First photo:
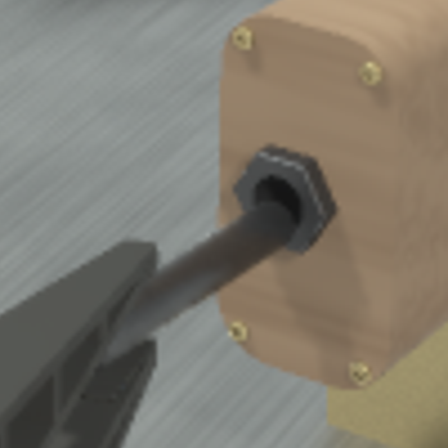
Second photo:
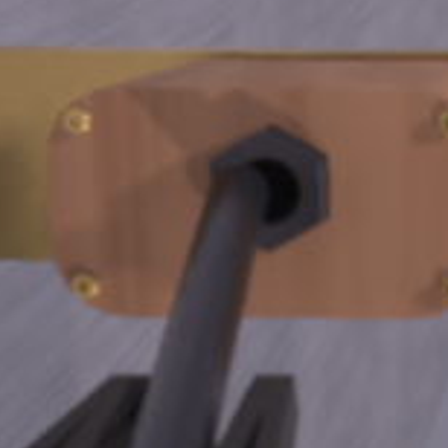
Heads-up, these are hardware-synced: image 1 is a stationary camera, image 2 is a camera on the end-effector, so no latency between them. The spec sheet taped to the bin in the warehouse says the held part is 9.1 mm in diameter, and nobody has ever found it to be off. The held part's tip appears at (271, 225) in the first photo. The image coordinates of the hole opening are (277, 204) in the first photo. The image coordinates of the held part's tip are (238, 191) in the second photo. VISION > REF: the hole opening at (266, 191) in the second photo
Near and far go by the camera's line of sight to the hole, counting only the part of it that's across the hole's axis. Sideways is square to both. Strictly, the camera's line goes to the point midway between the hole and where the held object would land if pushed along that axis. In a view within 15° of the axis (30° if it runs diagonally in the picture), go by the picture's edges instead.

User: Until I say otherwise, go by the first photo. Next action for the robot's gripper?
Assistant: Swing the held part's back end 17 degrees farther from the camera, pivoting on its tip. Shift the held part 0.3 cm up in the image and 0.3 cm closer to the camera. Then push it straight in.
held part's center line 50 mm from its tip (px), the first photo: (164, 294)
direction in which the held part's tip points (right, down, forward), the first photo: [0.30, -0.06, 0.95]
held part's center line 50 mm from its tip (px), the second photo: (199, 341)
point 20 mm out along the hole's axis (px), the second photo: (223, 217)
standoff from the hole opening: 0.1 cm
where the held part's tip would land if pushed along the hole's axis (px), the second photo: (241, 189)
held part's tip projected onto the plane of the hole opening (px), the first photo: (276, 222)
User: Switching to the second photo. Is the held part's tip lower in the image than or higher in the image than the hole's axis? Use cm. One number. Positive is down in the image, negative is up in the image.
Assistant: -0.2
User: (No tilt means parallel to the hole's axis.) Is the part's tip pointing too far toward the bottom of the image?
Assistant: No
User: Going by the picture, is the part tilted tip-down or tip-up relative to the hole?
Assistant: tip-up
